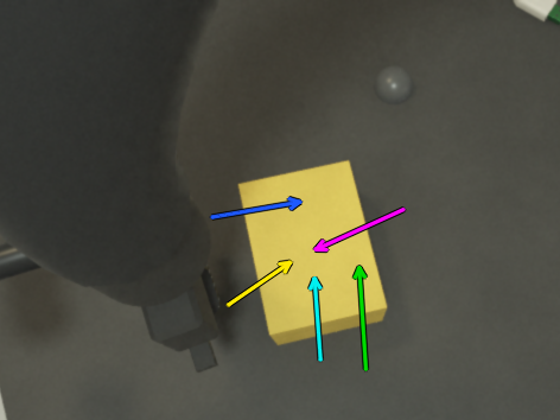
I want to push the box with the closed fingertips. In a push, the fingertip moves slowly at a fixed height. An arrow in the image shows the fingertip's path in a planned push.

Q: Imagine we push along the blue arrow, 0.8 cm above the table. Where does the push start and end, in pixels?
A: From [212, 217] to [299, 202]

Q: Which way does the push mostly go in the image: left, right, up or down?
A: right

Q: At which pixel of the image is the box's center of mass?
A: [312, 254]

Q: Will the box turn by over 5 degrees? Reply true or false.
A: true
